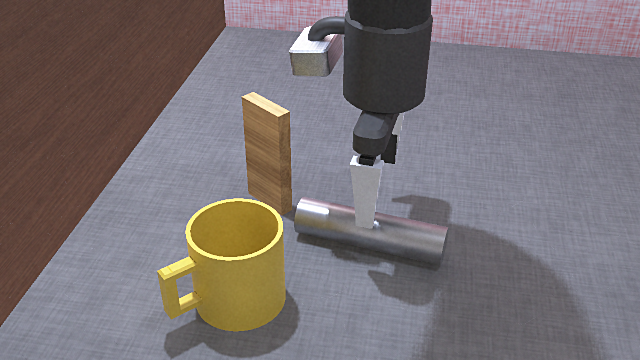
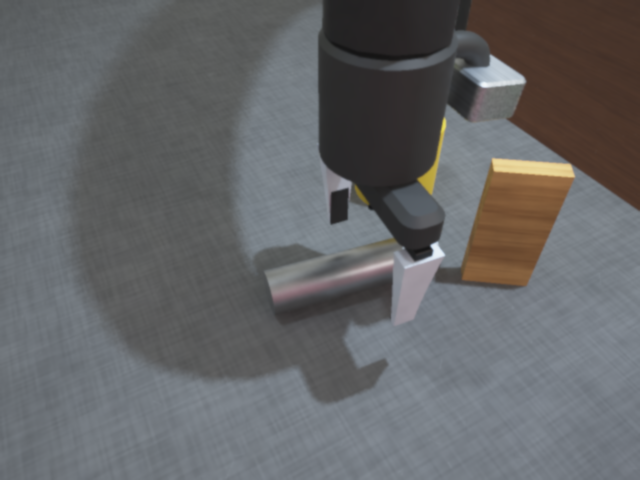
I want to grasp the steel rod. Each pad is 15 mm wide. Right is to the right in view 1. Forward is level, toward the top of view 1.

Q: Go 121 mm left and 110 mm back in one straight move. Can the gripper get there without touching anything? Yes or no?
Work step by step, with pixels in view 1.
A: Path of the gripper's tip: (377, 191) to (233, 273)
Height above the table: 46 mm to 46 mm
After 84 mm, a finger hits the mug at (277, 240).
Answer: No
